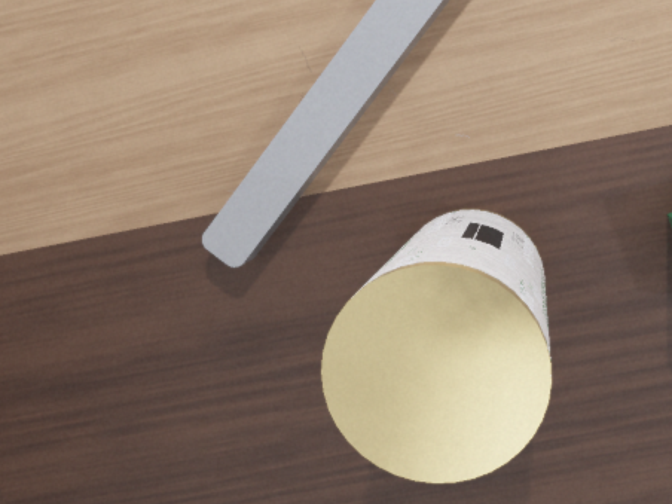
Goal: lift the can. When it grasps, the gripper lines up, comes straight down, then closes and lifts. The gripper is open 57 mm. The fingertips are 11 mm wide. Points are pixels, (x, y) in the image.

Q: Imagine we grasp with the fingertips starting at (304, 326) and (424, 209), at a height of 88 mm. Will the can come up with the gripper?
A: No
